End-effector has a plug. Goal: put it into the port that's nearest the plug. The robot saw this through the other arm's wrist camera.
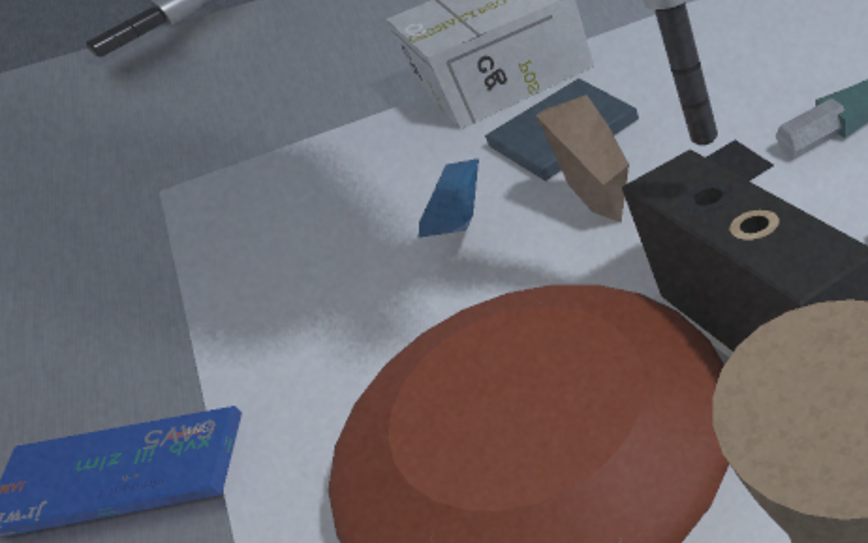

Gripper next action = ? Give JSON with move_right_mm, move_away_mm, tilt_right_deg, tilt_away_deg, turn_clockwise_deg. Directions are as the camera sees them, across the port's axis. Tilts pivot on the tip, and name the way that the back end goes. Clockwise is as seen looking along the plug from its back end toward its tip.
{"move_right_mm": -2.8, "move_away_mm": -1.1, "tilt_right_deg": 0, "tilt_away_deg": 0, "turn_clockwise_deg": 0}
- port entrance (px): (708, 197)
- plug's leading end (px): (705, 140)
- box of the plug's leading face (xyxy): [695, 135, 714, 145]
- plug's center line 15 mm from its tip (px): (687, 74)
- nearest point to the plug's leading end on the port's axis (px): (693, 145)
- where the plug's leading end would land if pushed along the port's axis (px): (718, 191)
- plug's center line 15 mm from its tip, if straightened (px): (687, 74)
